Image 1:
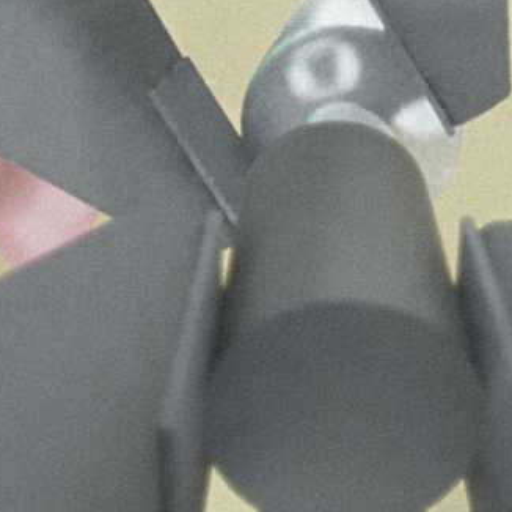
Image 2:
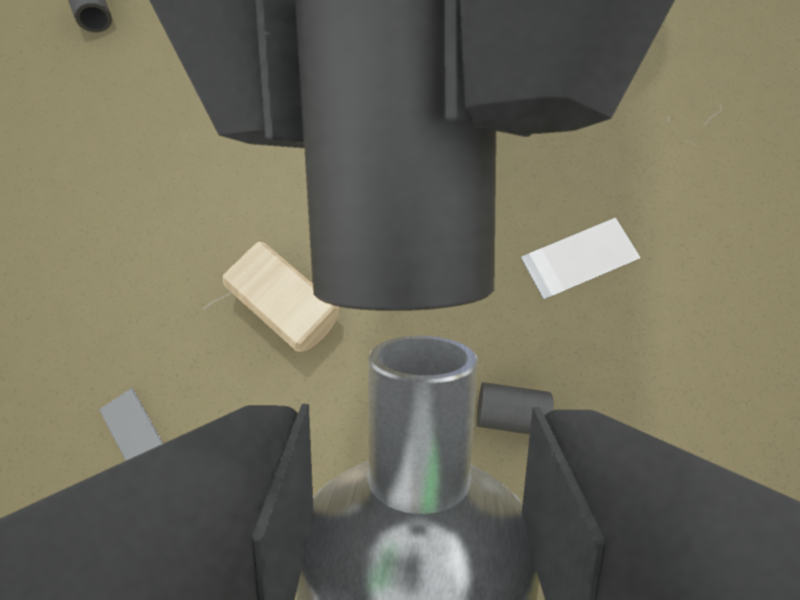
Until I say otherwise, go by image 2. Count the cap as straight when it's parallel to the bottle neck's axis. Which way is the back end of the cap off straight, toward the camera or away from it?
Away from the camera, by 6°.
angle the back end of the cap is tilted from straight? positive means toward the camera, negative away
-6°
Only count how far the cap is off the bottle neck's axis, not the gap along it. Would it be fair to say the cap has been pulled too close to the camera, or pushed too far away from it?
pulled
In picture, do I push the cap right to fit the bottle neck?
Yes
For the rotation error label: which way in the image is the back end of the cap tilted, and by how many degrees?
Left, 2°
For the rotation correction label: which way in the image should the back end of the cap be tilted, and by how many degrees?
Right, 2°
